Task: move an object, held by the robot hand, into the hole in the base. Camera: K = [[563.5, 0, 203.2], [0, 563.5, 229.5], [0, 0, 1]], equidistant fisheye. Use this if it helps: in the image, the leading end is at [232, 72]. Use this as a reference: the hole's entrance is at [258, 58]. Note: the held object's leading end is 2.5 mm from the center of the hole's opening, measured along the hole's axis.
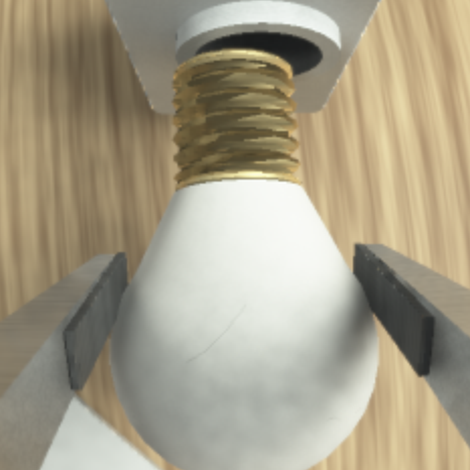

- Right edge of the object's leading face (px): [288, 70]
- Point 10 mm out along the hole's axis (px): [259, 103]
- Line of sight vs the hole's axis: 67.4°
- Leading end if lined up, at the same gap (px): [258, 69]
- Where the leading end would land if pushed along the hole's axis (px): [232, 61]
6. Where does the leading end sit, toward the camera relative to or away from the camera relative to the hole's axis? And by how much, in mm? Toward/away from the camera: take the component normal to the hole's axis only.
Away, 1.5 mm
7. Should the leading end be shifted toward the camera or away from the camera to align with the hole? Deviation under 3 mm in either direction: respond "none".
none
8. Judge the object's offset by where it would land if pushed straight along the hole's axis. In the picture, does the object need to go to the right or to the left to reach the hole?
It needs to go to the right.
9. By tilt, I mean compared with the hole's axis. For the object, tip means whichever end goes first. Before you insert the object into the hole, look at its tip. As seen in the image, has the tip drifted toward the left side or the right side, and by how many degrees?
The left side, 1.8 degrees
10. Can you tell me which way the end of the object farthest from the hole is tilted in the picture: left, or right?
Right
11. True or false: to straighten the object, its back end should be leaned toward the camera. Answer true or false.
false
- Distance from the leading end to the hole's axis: 5.7 mm
